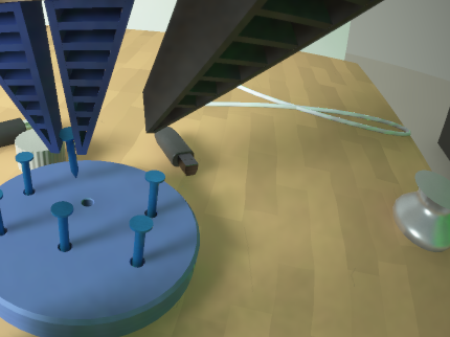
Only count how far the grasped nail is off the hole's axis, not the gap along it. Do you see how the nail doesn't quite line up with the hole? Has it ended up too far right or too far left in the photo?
It's ended up too far left.

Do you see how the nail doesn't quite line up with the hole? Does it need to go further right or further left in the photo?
It needs to go further right.

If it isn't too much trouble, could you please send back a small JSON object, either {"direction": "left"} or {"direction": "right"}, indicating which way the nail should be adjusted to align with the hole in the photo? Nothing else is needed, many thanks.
{"direction": "right"}

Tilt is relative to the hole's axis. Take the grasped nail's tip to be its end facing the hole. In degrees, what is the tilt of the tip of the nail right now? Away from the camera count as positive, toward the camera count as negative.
+15°

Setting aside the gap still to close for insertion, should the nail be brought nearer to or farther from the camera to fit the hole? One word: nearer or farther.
nearer

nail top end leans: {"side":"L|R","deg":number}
{"side":"L","deg":4}

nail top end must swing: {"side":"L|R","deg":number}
{"side":"R","deg":4}
